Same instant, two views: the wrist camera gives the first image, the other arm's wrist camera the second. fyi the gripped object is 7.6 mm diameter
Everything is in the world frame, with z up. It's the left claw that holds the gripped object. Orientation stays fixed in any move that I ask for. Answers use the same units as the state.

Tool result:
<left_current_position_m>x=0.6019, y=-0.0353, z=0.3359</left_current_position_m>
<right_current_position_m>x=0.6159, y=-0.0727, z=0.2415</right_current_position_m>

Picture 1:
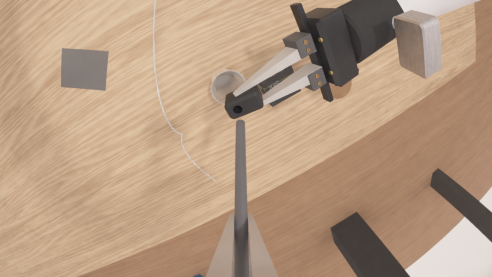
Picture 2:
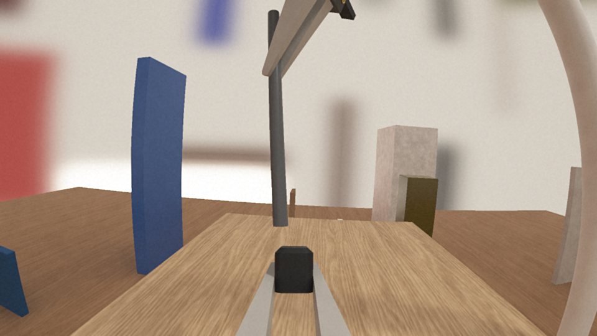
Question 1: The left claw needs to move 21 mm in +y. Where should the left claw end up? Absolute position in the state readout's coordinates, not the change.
x=0.6019, y=-0.0143, z=0.3359
